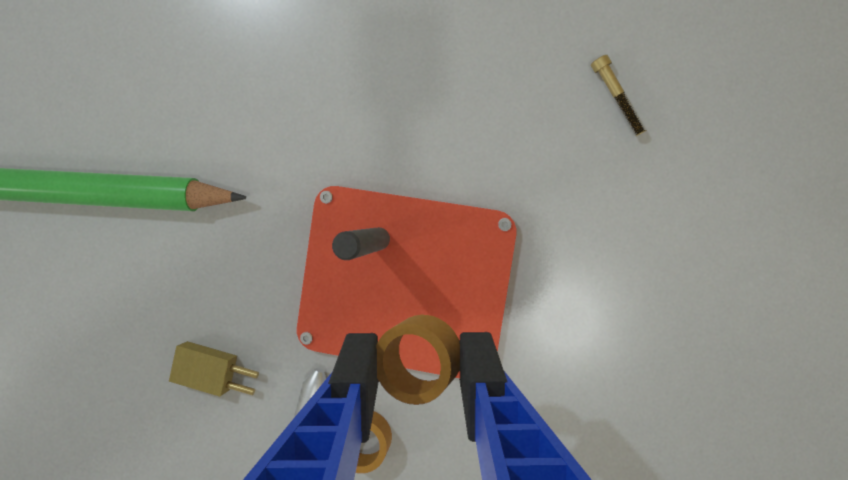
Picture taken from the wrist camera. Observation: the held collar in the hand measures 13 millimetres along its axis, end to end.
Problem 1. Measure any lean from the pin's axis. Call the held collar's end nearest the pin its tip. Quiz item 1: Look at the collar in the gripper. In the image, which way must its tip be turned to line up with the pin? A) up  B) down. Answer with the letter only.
B
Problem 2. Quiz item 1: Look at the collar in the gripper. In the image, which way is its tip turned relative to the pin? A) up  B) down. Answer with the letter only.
A
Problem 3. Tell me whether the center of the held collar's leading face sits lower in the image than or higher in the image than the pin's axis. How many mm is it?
lower, 31.5 mm
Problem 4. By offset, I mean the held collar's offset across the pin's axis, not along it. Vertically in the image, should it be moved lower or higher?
Higher
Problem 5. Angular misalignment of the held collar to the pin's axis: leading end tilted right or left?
right
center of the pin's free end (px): (345, 246)
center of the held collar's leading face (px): (425, 352)
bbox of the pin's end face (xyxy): [333, 234, 357, 257]
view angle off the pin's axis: 16°
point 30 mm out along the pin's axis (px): (317, 252)
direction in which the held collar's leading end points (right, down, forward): [0.33, -0.08, 0.94]
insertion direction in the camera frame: [0.12, -0.04, 0.99]
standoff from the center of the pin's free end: 15.1 mm
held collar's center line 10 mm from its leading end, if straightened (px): (421, 360)
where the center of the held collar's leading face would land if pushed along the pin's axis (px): (431, 341)
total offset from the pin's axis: 42.9 mm
